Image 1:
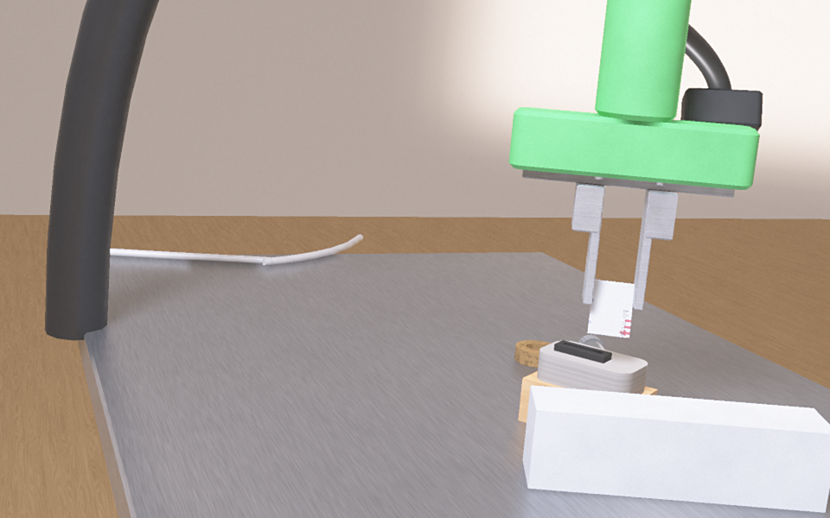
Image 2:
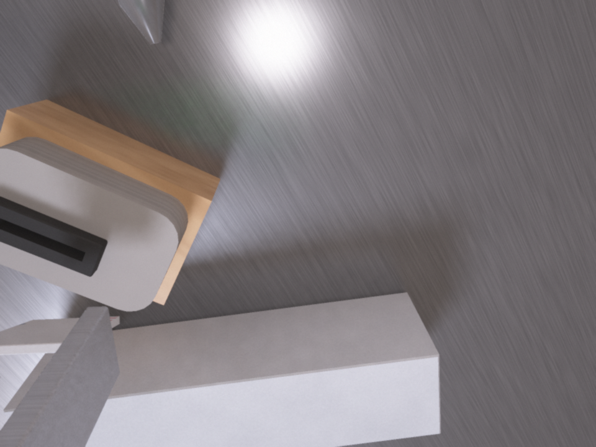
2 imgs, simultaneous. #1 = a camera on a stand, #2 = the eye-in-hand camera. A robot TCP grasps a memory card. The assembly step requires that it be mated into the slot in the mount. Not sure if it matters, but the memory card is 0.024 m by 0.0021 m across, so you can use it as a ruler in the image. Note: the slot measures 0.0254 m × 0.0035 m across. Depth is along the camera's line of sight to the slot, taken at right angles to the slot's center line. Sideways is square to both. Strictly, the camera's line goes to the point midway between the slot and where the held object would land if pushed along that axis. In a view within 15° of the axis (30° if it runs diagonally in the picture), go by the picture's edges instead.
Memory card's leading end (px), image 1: (608, 335)
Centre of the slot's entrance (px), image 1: (583, 348)
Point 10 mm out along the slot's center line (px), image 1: (584, 332)
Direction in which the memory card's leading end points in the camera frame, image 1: [-0.13, 0.98, -0.17]
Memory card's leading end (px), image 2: (76, 321)
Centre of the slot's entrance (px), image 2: (41, 240)
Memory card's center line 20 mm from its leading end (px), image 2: (41, 337)
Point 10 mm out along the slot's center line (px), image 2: (25, 254)
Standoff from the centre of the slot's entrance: 15 mm
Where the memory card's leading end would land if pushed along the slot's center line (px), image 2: (95, 295)
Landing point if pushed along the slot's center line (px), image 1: (605, 359)
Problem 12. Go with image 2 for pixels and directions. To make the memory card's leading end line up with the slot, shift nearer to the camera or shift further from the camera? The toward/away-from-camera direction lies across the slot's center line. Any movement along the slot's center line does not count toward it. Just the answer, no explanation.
Nearer
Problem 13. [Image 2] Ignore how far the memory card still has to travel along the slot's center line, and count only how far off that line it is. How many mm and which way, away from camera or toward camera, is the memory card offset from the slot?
4 mm away from the camera.
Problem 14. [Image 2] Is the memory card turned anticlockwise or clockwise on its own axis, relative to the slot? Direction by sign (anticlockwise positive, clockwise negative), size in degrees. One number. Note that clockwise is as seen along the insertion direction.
+28
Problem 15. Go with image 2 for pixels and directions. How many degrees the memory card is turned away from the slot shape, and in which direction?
28° counterclockwise
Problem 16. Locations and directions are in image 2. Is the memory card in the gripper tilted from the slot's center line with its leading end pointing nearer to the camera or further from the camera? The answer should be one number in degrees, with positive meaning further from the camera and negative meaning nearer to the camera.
+17
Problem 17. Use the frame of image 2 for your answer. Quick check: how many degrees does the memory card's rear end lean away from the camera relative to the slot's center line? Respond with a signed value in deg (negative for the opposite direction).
-17
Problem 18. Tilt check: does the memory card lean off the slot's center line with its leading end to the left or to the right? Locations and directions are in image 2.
Right
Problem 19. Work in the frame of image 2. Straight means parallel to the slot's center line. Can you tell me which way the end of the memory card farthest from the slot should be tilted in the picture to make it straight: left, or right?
Right
